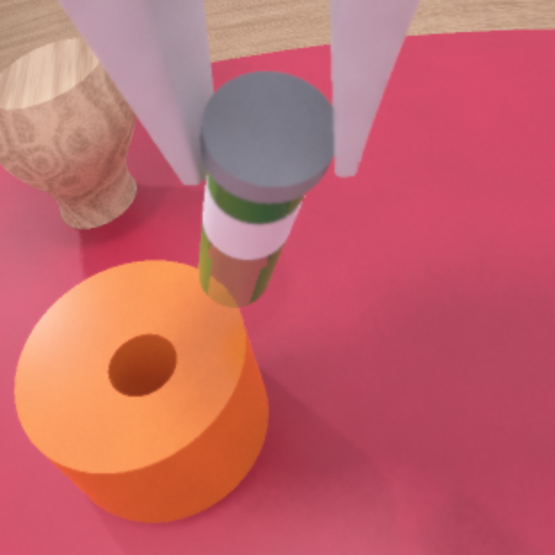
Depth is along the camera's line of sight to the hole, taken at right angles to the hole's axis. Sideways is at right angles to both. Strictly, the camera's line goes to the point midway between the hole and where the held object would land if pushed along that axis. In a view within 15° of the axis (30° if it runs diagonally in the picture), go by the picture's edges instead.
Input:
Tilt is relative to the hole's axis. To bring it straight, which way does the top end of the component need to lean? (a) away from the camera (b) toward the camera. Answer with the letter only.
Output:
a
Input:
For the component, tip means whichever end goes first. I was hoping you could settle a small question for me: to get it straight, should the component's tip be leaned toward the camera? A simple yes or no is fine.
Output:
Yes
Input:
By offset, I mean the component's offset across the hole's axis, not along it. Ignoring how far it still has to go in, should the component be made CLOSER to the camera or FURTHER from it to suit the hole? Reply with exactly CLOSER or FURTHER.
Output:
CLOSER
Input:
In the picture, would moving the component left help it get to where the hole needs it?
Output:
Yes
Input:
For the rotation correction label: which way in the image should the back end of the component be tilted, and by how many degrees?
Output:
Left, 7°
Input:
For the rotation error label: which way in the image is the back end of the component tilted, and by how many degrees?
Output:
Right, 7°
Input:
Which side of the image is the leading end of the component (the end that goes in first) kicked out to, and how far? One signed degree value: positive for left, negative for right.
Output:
7°
